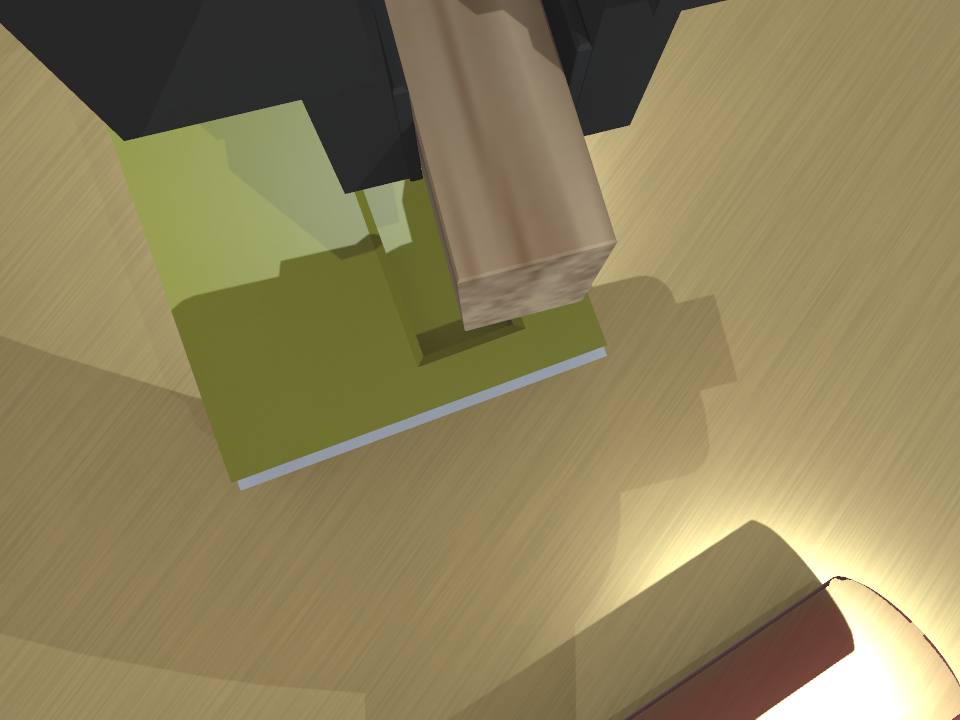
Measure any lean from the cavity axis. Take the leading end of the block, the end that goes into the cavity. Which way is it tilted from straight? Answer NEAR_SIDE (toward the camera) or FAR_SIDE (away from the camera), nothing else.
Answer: NEAR_SIDE
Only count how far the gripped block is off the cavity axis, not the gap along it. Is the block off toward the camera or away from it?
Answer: away
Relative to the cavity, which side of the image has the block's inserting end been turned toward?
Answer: Right
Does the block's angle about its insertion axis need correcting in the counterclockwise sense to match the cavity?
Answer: Yes.
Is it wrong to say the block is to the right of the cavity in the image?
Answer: No
